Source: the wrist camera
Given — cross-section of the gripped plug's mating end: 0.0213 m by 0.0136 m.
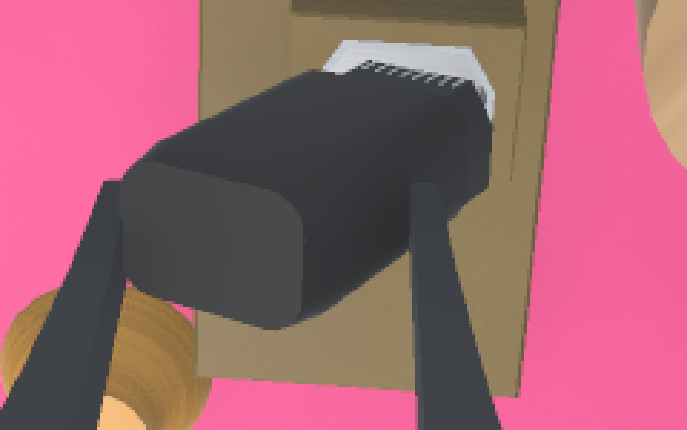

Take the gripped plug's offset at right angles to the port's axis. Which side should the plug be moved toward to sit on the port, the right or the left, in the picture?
left
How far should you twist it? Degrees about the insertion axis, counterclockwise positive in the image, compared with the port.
-3
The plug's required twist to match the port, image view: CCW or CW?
CW
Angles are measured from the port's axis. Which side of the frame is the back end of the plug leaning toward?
Left
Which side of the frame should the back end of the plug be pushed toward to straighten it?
Right
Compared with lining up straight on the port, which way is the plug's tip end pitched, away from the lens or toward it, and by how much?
Away from the lens, 12°
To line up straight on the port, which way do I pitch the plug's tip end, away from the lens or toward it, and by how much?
Toward the lens, 12°
